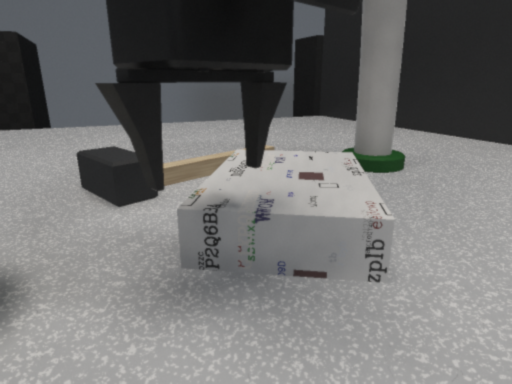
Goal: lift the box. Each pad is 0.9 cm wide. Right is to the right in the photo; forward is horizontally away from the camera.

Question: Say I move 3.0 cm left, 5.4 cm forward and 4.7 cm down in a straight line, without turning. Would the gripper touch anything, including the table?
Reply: Yes.
